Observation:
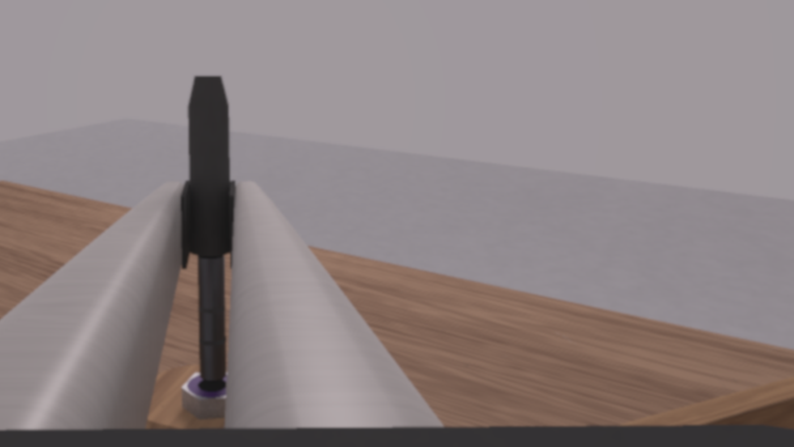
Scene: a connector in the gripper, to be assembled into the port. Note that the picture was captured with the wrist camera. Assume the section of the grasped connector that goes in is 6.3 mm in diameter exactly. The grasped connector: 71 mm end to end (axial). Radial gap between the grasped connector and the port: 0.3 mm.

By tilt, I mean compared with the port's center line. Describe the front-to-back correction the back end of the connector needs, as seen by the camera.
Leaning toward the camera
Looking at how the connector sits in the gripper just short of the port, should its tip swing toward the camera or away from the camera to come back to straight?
Its tip should swing 6° away from the camera.
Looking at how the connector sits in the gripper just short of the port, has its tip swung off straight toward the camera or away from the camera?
Its tip has swung 6° toward the camera.
